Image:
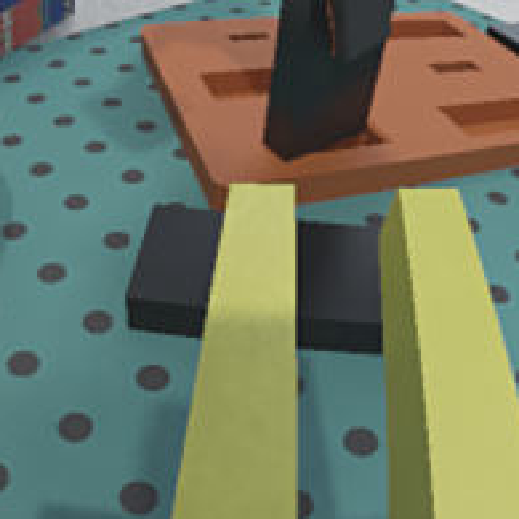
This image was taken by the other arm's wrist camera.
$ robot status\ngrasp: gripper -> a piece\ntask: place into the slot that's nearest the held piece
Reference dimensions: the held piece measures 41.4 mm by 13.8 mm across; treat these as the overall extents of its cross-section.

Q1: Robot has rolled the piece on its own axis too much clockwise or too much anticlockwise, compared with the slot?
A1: anticlockwise

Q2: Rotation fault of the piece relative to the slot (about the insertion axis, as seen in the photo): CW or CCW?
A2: CCW

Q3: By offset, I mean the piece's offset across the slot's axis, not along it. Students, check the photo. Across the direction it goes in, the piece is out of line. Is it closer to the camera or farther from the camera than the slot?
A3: Closer

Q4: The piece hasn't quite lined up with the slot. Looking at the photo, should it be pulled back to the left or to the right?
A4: It should be pulled back to the right.

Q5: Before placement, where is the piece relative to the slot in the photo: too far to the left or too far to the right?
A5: It's too far to the left.

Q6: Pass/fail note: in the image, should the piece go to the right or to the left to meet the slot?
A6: To the right
